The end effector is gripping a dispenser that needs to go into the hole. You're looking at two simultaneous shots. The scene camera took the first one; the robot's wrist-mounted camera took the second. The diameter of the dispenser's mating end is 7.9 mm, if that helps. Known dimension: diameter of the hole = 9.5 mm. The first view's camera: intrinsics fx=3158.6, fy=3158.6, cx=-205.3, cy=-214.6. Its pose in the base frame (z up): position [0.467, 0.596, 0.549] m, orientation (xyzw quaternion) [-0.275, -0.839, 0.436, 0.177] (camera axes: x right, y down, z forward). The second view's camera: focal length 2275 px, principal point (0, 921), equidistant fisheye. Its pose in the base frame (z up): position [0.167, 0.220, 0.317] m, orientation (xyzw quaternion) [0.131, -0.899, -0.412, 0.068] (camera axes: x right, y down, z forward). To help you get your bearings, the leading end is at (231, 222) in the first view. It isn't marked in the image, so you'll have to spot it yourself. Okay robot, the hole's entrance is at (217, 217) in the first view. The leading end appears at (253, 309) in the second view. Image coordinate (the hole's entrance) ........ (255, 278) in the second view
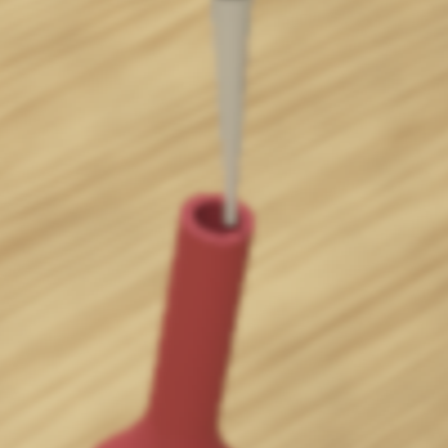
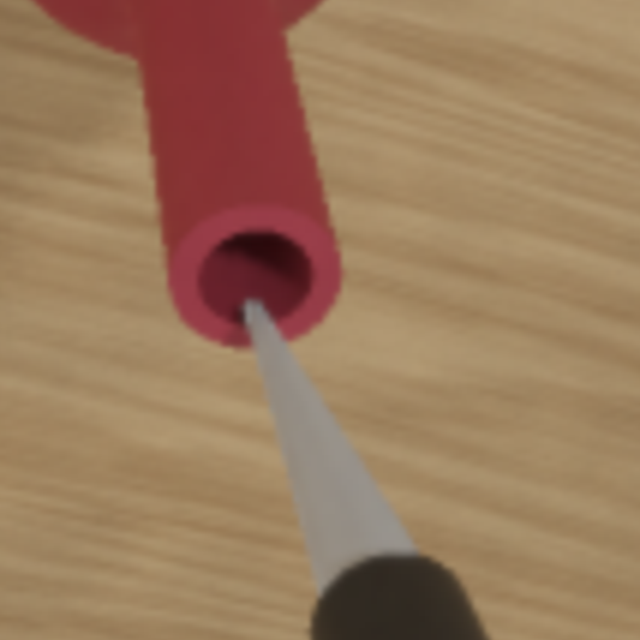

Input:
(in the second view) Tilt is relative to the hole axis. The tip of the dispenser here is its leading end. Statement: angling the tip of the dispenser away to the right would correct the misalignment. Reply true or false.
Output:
true
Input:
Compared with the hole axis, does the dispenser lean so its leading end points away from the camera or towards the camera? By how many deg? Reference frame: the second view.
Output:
Away, 10 deg
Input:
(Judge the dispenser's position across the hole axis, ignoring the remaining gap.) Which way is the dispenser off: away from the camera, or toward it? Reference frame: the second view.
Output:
away
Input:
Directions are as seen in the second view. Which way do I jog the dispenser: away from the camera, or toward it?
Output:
toward
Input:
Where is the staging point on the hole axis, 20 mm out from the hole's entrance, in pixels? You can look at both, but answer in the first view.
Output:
(232, 134)
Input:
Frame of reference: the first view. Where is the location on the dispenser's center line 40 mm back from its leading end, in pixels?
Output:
(231, 33)
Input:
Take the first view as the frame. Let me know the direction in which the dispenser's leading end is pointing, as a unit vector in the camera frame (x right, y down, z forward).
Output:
[0.06, 0.91, 0.42]
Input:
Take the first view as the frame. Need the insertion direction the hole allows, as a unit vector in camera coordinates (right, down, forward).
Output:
[-0.06, 0.83, 0.56]
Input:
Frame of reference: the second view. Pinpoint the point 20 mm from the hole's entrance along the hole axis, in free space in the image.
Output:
(282, 424)
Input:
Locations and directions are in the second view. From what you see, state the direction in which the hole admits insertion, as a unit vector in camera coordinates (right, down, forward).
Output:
[-0.01, -0.76, 0.65]
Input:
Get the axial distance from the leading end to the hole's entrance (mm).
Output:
0.3 mm
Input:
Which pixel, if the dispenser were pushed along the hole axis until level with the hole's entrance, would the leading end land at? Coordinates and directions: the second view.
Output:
(252, 307)
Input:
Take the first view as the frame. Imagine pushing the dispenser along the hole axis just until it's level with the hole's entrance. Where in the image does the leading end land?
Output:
(231, 223)
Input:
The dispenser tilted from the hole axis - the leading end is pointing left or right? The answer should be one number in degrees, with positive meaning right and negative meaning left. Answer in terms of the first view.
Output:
9
